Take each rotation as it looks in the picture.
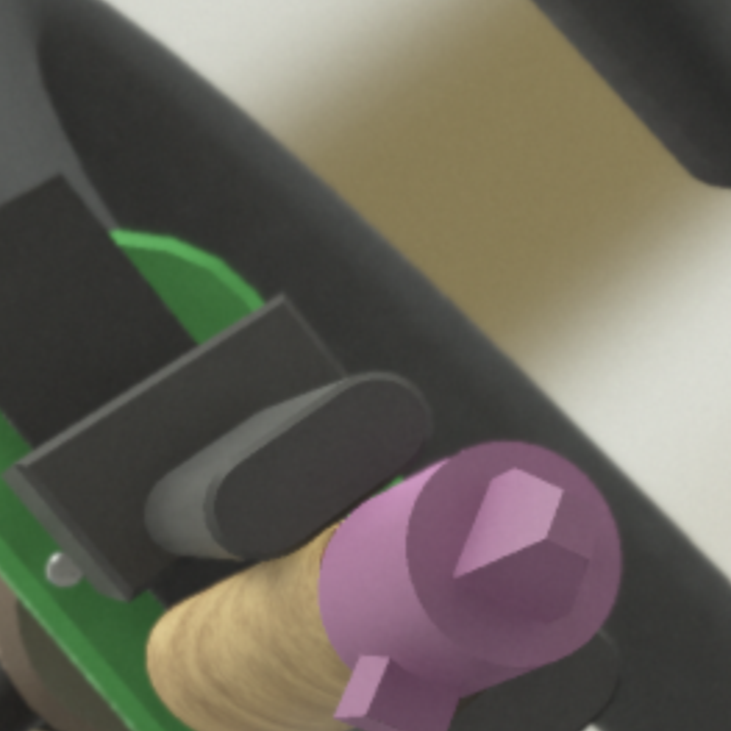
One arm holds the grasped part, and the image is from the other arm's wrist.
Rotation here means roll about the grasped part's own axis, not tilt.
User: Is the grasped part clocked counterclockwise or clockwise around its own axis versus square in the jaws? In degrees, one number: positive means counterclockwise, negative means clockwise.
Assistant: 26
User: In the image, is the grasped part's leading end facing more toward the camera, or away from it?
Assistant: Toward
